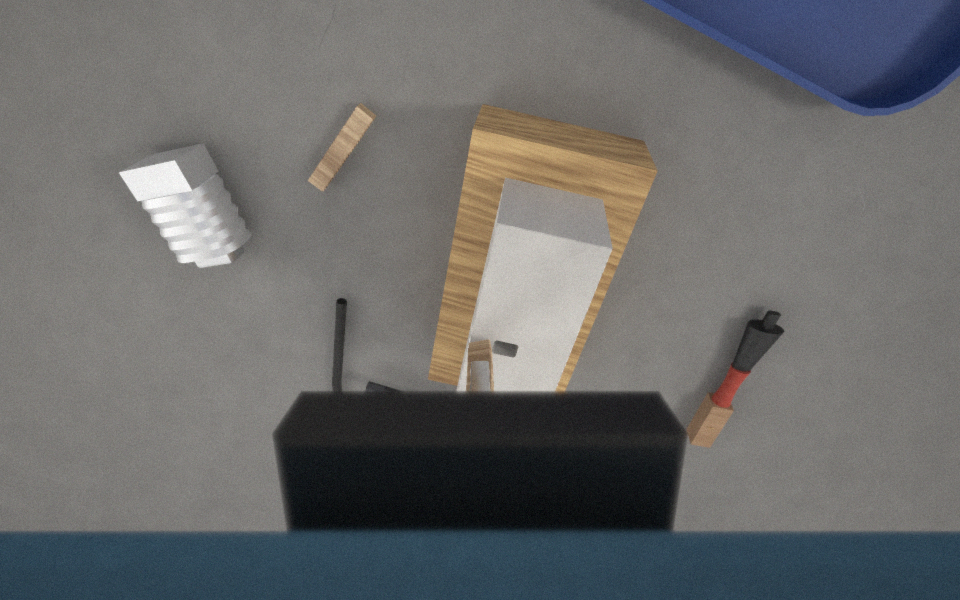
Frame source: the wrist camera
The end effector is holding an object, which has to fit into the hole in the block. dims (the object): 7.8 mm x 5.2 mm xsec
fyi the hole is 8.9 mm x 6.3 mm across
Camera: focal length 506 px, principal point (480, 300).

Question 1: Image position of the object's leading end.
(480, 347)
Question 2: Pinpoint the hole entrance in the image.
(504, 349)
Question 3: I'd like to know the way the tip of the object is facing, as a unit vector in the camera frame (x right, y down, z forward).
[0.00, -0.32, 0.95]
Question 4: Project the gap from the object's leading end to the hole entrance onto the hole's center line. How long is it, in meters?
0.0017 m
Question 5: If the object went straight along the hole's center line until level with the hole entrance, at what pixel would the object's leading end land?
(480, 344)
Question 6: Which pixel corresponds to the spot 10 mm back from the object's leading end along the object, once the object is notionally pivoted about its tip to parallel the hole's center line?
(477, 366)
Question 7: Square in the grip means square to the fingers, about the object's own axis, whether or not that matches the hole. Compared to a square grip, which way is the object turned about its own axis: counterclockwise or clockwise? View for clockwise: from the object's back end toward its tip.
counterclockwise
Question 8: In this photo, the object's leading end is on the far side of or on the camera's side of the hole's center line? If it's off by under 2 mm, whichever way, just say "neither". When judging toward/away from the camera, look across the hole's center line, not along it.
neither
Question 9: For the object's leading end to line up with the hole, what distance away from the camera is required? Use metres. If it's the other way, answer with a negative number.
0.0005
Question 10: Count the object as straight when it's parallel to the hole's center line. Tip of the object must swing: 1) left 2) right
2
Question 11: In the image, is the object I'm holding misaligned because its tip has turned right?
No
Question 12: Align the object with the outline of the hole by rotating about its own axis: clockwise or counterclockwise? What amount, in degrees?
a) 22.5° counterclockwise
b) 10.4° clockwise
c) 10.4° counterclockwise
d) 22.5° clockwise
d
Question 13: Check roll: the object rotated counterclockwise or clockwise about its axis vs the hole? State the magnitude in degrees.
22.5° counterclockwise
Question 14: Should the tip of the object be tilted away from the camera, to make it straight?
No
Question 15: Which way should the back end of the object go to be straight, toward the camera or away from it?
Away from the camera, by 17.8°.
